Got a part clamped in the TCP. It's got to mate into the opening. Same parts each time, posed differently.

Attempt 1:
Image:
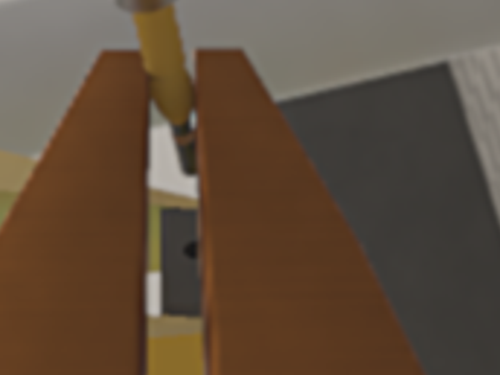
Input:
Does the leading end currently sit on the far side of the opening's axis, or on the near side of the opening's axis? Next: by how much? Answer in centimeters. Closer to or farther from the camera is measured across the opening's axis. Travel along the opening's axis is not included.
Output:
Near side, 0.79 cm
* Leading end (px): (191, 168)

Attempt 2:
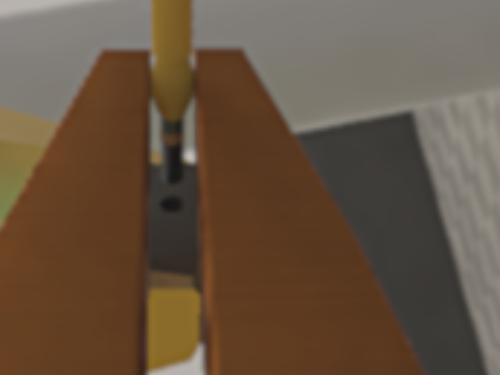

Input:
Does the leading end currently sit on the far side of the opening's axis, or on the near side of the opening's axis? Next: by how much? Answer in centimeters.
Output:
Near side, 0.01 cm
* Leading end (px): (172, 176)

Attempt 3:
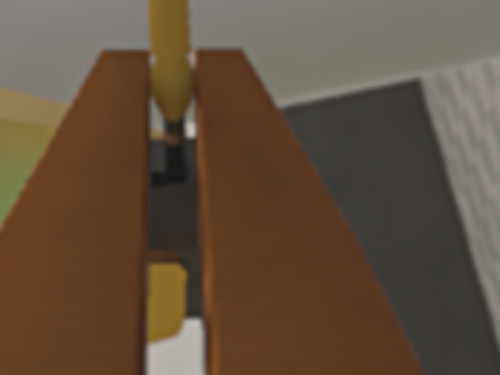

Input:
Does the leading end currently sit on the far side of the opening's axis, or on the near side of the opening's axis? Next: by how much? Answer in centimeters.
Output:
Far side, 0.01 cm
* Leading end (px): (177, 176)

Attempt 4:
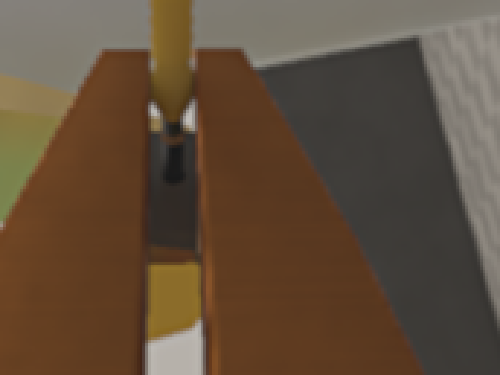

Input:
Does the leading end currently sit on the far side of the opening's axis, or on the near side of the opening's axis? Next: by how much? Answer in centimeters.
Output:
Near side, 0.01 cm
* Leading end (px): (173, 174)

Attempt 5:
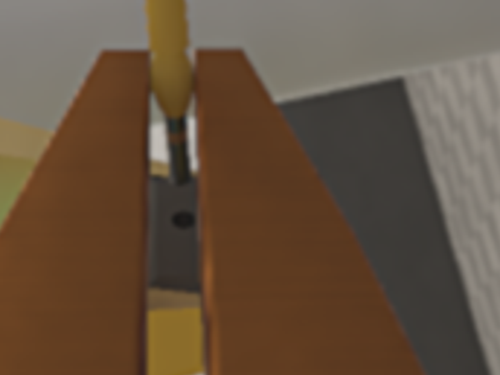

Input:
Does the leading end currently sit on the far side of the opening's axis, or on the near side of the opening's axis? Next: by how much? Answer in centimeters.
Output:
Near side, 0.12 cm
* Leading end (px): (181, 178)
